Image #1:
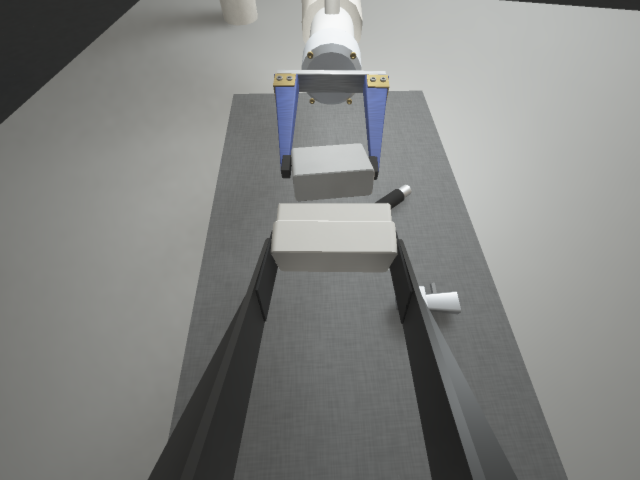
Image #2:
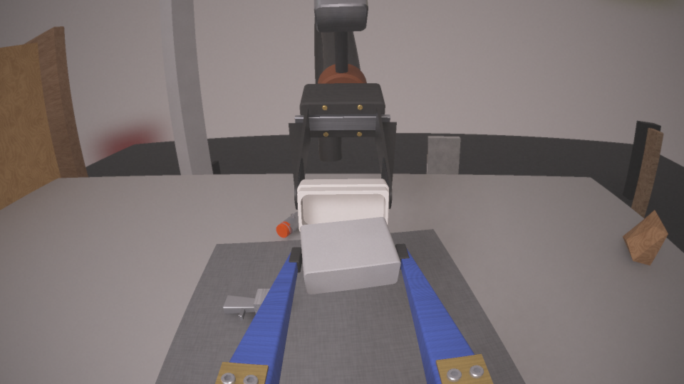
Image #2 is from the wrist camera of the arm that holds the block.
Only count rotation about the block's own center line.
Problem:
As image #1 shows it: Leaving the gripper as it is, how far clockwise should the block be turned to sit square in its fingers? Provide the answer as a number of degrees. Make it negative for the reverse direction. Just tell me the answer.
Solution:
+1.6
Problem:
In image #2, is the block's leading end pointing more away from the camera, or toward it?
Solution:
away
